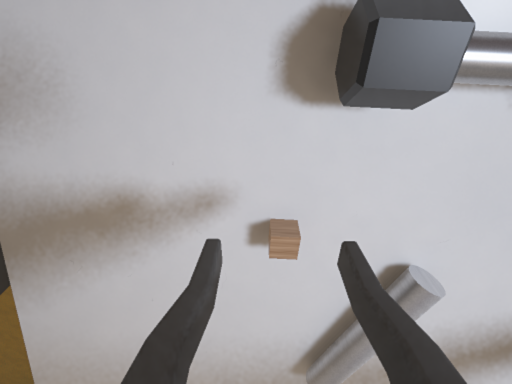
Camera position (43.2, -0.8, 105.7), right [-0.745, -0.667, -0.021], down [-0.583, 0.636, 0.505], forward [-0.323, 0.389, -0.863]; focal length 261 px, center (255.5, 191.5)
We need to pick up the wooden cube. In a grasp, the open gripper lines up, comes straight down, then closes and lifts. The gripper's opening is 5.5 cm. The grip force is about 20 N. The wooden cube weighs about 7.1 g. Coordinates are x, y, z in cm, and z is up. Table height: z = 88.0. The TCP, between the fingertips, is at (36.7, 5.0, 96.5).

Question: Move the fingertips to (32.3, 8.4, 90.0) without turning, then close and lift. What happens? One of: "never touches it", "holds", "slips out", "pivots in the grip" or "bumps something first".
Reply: holds

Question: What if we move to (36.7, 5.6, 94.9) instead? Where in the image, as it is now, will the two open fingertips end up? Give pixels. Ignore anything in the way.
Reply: (218, 236) and (322, 238)

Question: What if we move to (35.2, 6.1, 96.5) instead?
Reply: (232, 278) and (341, 280)
